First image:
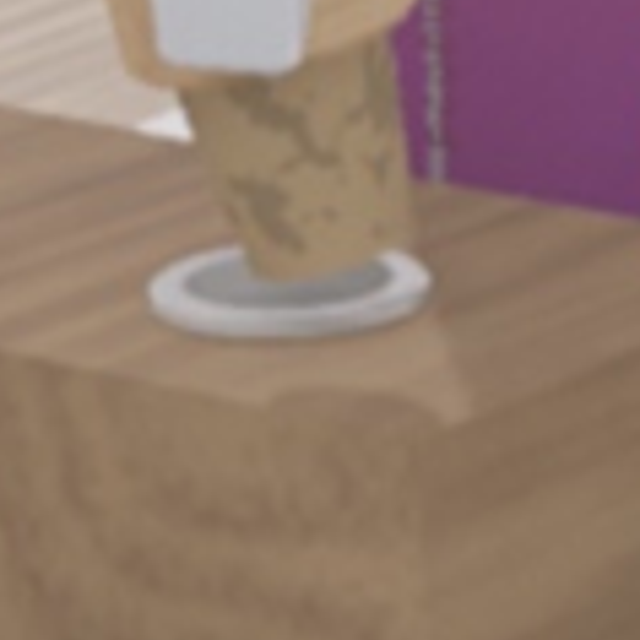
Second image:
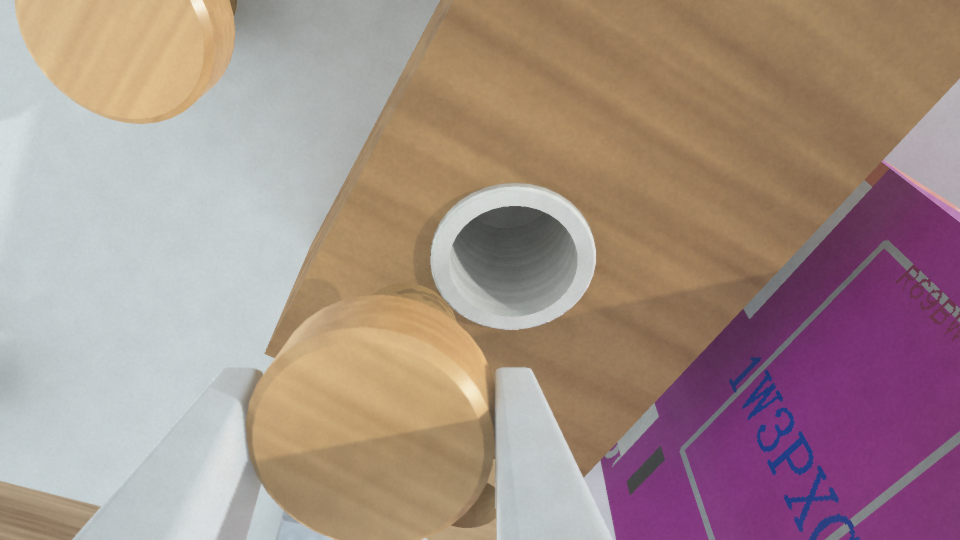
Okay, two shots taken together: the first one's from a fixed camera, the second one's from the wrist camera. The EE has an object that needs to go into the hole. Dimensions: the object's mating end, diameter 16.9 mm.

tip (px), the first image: (333, 249)
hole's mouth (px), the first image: (288, 279)
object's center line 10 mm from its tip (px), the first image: (300, 130)
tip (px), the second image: (407, 330)
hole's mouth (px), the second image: (513, 263)
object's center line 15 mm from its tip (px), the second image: (389, 384)
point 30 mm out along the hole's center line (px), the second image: (525, 419)
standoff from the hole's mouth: 6.7 mm
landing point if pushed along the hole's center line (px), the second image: (411, 302)
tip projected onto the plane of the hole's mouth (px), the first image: (336, 330)
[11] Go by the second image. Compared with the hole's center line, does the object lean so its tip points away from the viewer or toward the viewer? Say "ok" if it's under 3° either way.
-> away
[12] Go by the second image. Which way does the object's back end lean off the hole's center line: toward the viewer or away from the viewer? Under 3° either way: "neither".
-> toward
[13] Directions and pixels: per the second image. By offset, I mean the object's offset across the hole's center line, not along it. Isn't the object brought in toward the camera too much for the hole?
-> No
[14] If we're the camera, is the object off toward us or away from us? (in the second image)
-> away from us
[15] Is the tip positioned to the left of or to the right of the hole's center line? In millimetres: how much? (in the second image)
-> left, 13.7 mm
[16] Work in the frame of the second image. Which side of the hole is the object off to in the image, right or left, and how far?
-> Left, 13.7 mm
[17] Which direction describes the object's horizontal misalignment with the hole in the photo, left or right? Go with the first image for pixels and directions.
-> Right
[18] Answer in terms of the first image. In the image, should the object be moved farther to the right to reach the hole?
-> No
